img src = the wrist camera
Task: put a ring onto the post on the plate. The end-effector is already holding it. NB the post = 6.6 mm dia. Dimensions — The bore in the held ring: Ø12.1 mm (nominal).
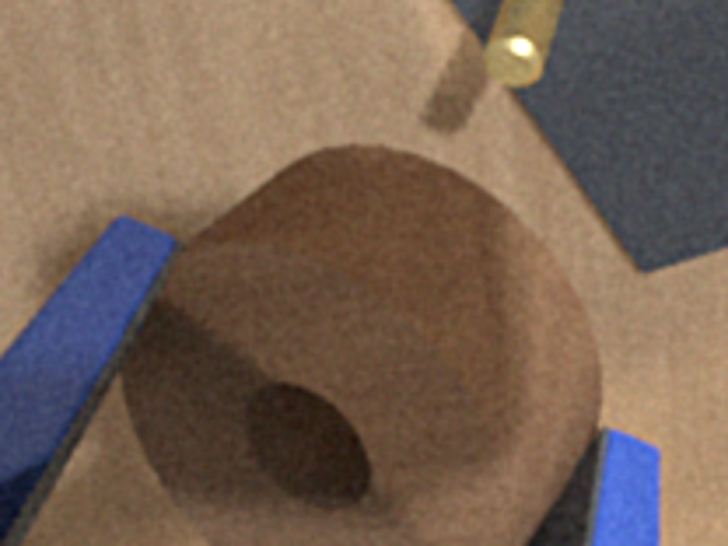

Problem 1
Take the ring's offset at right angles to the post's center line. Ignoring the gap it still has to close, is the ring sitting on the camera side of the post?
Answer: No
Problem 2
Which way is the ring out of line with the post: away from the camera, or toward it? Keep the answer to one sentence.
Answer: It is out of line away from the camera.
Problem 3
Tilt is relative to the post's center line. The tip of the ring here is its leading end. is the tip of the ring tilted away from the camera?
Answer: yes
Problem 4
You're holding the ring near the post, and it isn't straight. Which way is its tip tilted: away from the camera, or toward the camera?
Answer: away
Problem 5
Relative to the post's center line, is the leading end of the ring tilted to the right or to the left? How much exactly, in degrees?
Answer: right, 19 degrees
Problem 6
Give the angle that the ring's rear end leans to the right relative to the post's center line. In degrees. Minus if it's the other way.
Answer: -19
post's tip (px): [511, 67]
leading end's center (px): [416, 329]
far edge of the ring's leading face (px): [367, 462]
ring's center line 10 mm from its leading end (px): [348, 401]
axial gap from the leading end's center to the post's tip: 34 mm
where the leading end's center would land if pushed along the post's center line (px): [498, 90]
